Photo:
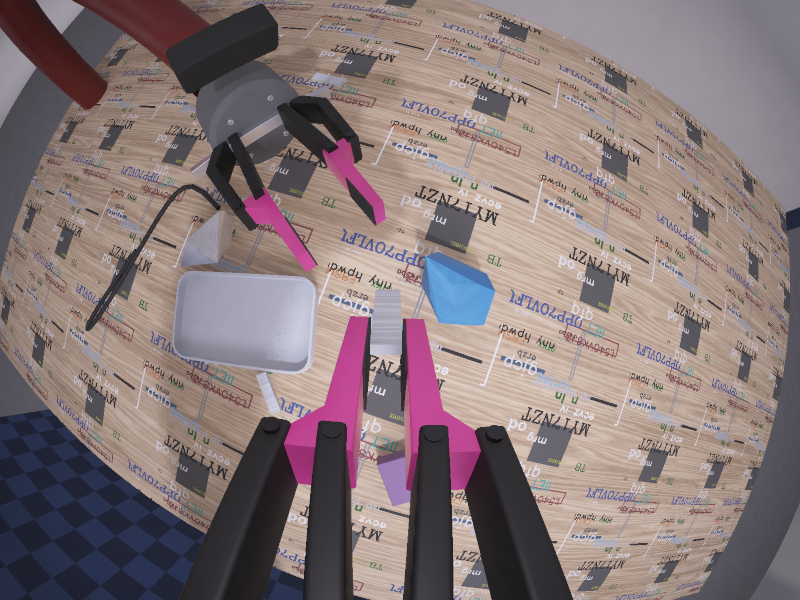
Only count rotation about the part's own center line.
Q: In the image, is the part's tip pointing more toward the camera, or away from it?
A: Away
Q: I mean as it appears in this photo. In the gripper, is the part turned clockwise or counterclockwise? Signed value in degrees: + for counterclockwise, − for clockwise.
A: 3
